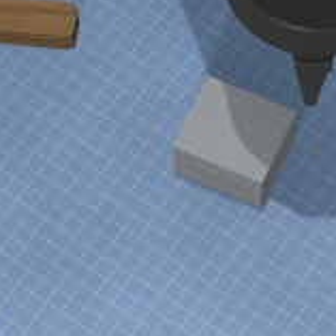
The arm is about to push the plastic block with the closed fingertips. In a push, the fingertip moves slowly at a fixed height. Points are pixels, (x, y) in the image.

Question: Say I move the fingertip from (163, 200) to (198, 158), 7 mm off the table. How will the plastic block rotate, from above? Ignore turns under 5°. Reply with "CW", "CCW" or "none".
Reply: CW
